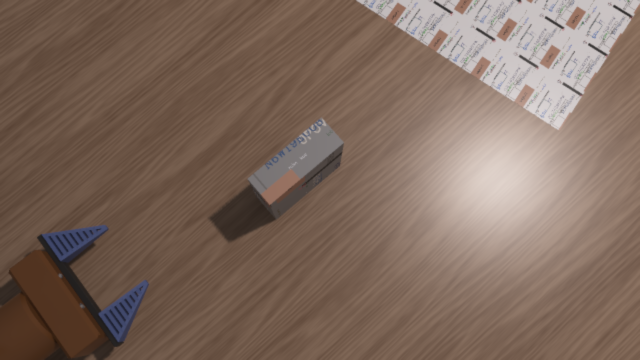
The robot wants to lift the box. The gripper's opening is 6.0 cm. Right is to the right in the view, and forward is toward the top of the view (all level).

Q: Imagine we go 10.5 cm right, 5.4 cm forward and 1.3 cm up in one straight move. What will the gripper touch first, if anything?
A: Nothing
